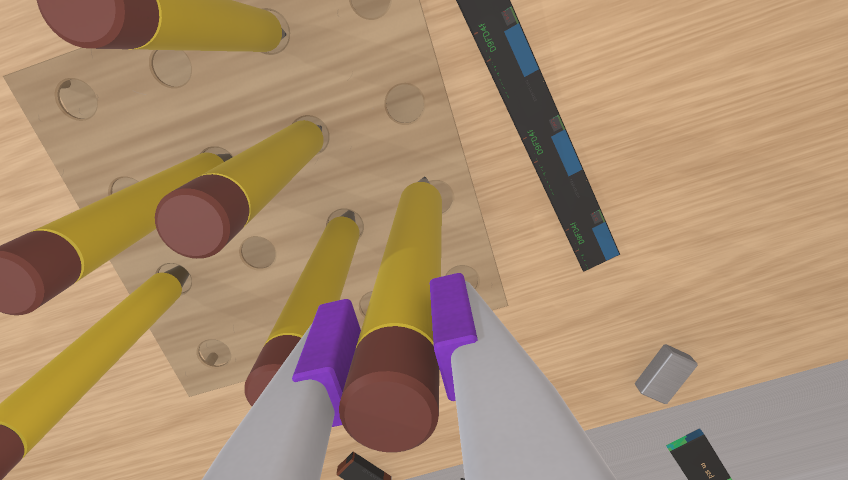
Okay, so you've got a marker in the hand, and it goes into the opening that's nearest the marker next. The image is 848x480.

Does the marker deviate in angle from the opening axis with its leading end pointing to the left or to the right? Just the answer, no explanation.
Right
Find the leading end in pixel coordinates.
(424, 178)
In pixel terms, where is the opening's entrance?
(435, 198)
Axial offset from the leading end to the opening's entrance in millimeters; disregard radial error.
8.9 mm
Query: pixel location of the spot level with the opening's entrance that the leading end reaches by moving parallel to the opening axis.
(424, 173)
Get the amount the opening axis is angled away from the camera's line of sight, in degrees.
15.7 deg
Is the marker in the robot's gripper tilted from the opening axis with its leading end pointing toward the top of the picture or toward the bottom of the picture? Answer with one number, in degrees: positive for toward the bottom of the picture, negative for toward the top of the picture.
-0.6
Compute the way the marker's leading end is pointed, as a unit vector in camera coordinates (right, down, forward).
[0.04, -0.36, 0.93]
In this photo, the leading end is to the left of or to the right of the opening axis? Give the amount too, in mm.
Left, 4.7 mm
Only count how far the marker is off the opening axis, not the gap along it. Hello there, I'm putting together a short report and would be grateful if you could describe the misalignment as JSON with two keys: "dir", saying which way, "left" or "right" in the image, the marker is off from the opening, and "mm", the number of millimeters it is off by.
{"dir": "left", "mm": 4.7}
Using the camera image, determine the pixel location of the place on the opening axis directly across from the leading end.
(436, 204)
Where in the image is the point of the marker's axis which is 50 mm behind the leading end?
(418, 216)
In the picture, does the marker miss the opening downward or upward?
It misses upward in the picture.
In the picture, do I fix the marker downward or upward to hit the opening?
Fix it downward in the picture.
